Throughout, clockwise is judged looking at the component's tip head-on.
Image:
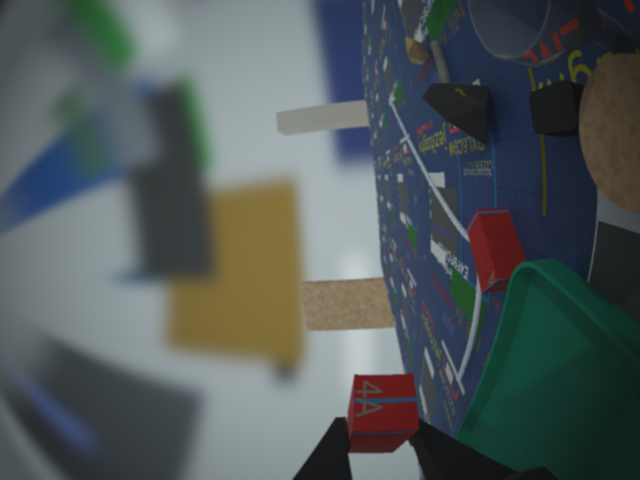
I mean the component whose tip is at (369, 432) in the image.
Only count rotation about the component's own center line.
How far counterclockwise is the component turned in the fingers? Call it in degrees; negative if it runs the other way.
5

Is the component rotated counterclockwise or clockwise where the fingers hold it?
Counterclockwise

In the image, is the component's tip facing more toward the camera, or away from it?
Away
